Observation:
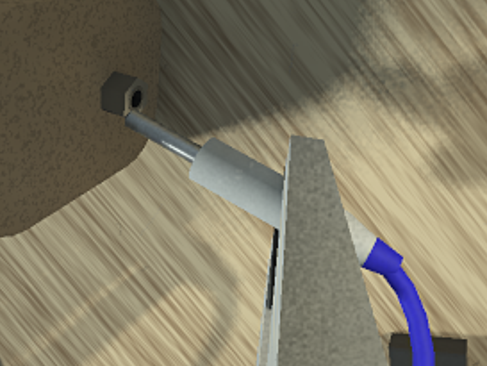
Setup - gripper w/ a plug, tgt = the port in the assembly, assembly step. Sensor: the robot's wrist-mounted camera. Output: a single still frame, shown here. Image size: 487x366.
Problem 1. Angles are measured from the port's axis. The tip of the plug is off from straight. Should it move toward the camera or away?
away

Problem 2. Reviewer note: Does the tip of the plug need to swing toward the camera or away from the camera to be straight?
The tip needs to swing 4.6° away from the camera.

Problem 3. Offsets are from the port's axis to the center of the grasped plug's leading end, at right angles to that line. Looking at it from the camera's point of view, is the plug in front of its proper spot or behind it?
front

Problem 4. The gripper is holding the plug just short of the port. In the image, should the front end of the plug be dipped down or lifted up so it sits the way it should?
down

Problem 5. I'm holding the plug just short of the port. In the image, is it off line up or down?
down
